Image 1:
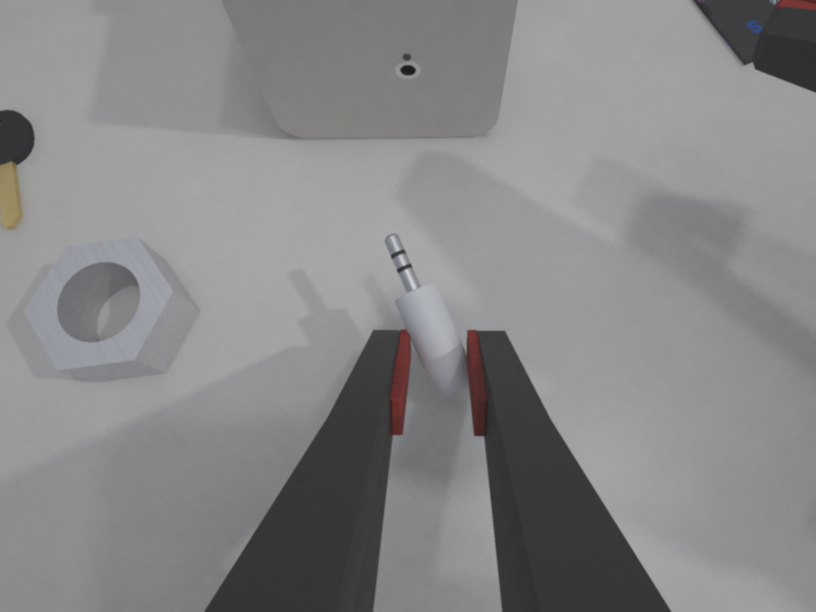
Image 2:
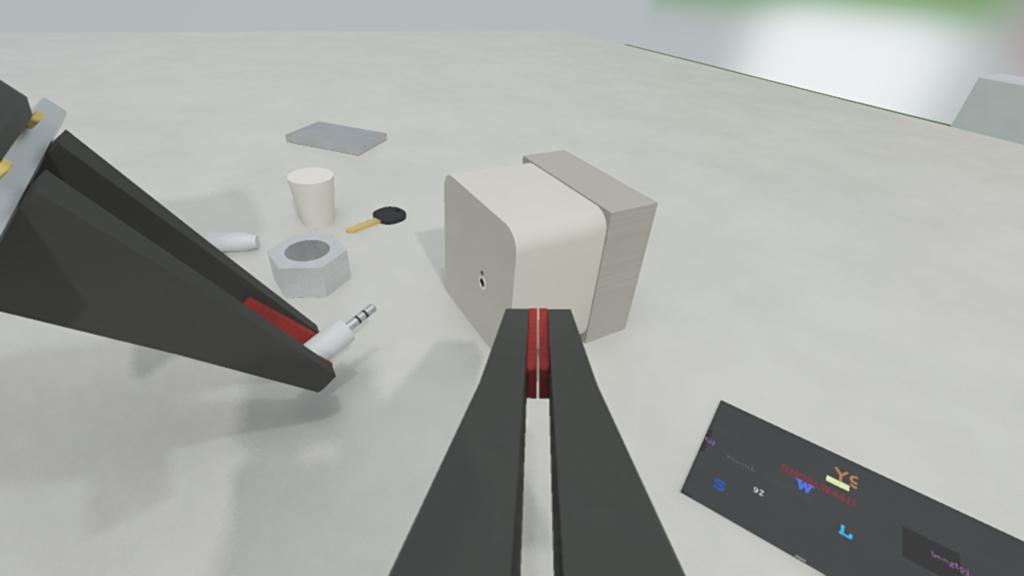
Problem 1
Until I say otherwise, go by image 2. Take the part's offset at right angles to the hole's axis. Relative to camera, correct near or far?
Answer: Near

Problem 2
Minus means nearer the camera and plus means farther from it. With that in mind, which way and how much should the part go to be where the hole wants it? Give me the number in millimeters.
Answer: -2.8 mm

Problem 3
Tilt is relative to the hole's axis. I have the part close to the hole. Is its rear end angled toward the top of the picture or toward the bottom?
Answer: Bottom

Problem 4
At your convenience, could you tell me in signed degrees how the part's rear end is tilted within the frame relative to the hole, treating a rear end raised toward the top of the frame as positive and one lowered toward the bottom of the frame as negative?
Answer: -23.2°

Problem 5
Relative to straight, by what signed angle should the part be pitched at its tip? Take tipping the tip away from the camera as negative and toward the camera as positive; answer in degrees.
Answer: +13.1°

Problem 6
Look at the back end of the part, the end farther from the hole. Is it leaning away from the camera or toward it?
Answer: Toward it

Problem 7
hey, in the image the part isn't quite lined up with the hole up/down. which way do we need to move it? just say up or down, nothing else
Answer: down
